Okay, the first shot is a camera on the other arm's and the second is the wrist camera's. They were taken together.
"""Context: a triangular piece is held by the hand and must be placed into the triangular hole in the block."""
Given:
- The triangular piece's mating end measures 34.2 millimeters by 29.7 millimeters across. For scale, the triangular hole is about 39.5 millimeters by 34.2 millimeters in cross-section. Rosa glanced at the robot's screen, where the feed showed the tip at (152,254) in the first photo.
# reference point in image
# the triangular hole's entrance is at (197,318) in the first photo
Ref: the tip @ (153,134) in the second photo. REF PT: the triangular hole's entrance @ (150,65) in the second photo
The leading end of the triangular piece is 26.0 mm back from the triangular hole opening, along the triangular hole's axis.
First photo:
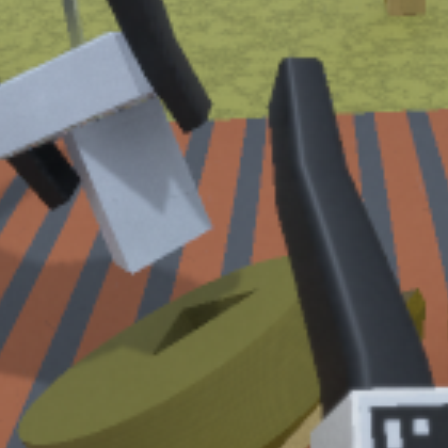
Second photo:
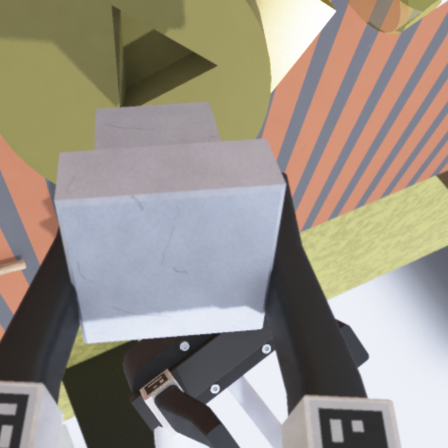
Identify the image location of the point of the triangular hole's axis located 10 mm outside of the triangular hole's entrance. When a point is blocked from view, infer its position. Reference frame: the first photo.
(181,291)

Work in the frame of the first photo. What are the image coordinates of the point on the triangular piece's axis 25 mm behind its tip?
(120,176)

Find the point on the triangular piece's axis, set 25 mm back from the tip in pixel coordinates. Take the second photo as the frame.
(160,180)

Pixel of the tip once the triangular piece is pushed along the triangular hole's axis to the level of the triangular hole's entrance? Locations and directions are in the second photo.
(158,92)

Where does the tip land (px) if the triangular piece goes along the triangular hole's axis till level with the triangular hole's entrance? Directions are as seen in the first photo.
(196,327)

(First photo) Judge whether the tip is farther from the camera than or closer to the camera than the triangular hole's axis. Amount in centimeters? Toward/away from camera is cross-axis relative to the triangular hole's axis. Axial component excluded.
1.01 cm closer

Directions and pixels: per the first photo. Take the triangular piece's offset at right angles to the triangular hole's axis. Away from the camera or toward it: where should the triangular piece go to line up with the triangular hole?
Away from it

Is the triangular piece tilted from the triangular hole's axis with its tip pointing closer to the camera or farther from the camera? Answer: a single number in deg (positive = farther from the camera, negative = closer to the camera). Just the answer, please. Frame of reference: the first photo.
1

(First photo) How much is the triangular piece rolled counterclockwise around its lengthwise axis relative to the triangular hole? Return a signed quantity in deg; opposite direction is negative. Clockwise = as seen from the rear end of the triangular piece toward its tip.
31

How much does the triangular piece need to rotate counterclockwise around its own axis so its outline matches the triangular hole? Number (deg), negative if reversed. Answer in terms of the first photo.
-31

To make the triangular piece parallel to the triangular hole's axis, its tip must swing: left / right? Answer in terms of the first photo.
right

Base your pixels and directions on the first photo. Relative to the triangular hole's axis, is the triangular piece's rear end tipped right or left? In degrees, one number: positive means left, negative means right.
-8

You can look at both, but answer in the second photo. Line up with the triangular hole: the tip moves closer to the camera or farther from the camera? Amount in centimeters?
0.95 cm closer
